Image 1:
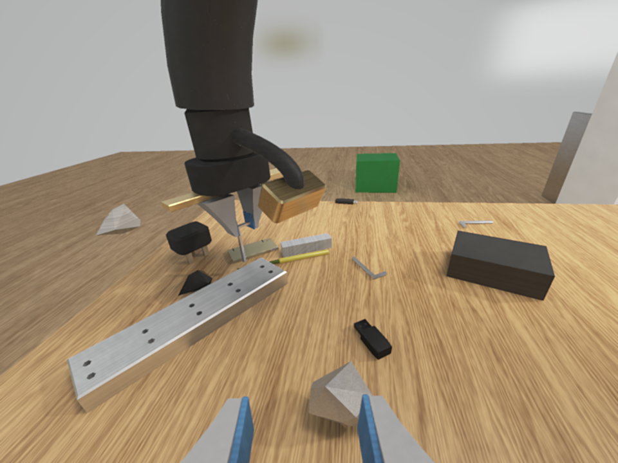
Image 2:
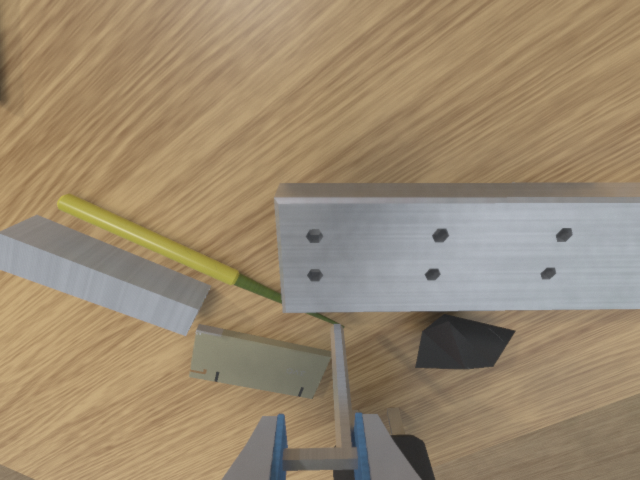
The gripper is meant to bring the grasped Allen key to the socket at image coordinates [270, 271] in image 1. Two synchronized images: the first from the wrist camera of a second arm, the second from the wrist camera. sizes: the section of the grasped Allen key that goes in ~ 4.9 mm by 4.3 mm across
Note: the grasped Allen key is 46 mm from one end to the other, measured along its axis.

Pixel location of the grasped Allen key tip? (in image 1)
[244, 261]
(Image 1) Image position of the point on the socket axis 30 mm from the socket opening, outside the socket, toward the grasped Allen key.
[266, 247]
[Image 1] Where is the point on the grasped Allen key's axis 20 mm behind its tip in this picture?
[241, 246]
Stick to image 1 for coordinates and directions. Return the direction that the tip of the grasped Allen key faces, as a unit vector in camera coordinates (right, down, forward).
[0.05, 0.87, 0.48]
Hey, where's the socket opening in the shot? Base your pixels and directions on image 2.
[314, 236]
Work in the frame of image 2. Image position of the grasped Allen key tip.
[336, 327]
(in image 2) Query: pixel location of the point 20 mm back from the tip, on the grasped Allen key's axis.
[340, 374]
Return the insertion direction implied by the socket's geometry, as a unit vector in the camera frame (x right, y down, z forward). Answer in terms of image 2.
[-0.02, -0.45, 0.89]
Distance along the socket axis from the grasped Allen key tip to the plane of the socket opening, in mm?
1 mm
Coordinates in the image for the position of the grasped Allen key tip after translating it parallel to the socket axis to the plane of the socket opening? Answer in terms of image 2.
[336, 325]
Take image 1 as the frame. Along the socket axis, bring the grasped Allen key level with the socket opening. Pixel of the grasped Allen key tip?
[244, 262]
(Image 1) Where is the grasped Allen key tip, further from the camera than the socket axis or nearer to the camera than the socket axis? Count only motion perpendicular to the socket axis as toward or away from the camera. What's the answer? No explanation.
Further
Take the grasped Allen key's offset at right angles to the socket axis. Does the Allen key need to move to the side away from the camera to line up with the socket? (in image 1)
No
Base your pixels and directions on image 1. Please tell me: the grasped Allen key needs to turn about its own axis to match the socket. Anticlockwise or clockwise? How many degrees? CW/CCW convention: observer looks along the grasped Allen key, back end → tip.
0 degrees
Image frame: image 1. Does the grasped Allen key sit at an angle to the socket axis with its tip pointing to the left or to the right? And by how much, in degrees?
0 degrees
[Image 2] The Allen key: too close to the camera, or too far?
Too far
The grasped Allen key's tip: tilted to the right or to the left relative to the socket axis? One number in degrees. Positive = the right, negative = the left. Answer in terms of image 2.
0
